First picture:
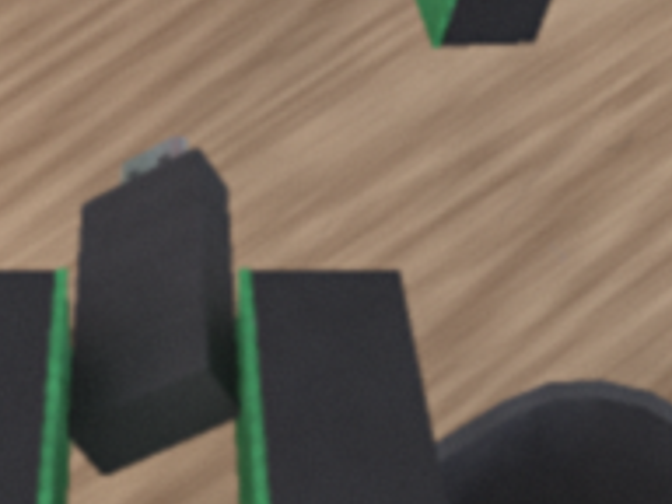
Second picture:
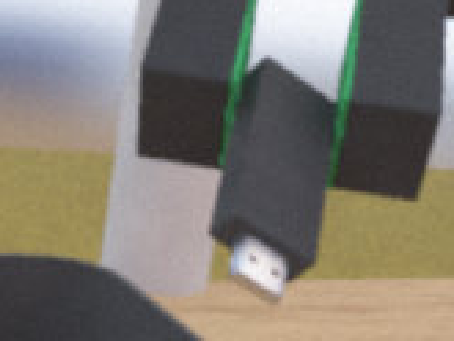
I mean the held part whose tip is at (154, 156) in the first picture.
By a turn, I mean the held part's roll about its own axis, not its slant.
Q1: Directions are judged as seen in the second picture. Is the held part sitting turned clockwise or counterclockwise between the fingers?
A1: Clockwise
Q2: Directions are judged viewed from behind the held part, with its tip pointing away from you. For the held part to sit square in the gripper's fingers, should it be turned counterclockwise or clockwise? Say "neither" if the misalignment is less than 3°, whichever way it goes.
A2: Clockwise
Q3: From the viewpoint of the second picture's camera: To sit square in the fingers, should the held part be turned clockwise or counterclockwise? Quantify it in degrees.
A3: 31.5° counterclockwise
